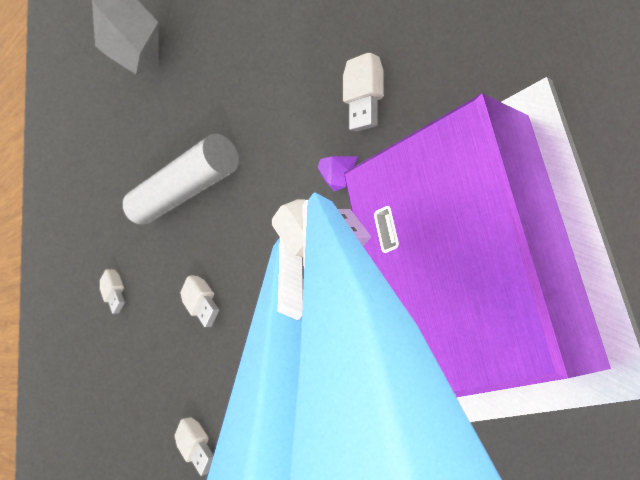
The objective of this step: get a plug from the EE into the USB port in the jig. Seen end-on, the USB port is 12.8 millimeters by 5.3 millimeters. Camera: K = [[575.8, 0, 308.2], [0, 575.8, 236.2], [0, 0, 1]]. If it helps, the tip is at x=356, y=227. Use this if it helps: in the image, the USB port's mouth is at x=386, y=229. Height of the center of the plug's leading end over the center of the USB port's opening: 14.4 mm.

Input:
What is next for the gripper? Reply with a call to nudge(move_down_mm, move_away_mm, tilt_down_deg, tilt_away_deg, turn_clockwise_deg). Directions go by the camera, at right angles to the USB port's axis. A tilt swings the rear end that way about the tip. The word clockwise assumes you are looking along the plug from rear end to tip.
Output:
nudge(-0.6, 0.3, -6, 4, 24)
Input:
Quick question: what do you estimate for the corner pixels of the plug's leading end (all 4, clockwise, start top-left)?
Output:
x=350, y=208, x=371, y=236, x=363, y=246, x=342, y=218
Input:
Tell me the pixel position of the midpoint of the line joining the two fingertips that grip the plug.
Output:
x=302, y=221
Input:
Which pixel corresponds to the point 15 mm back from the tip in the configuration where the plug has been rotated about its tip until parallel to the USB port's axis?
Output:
x=322, y=223
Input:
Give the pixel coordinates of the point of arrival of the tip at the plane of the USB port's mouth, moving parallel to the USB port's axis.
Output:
x=386, y=231
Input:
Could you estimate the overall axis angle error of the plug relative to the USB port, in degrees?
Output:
7
